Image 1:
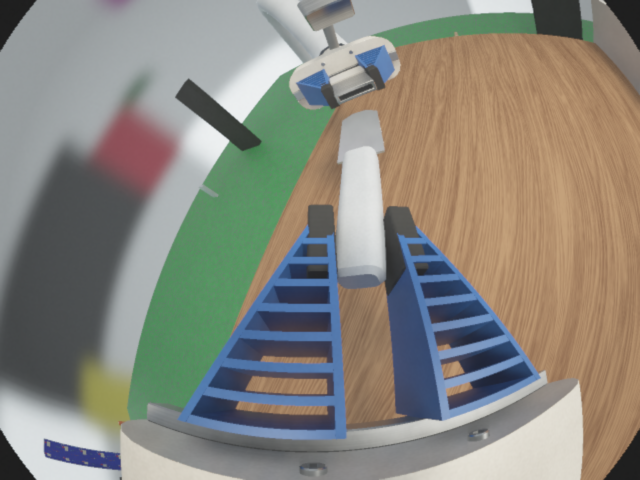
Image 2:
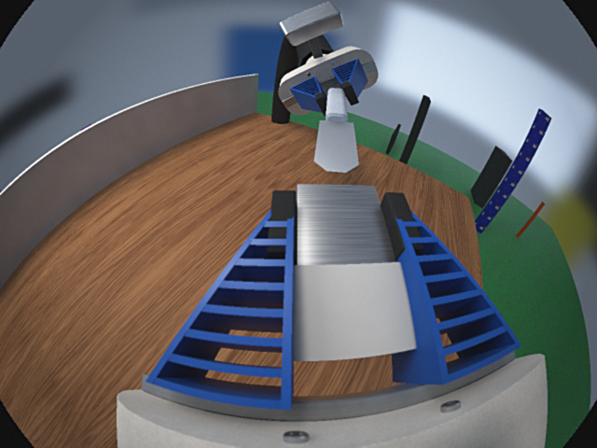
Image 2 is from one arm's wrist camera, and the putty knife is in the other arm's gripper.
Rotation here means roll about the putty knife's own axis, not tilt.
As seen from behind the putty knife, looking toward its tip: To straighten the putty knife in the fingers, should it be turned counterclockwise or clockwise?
clockwise
